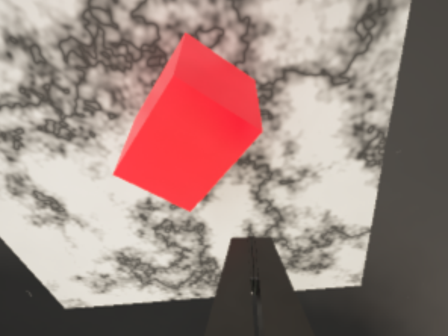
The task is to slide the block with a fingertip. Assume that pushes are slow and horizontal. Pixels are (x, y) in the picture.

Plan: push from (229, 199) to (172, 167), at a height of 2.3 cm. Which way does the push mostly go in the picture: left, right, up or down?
left

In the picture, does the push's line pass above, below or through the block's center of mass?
Below it

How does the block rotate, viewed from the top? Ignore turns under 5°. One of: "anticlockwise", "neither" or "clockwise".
clockwise
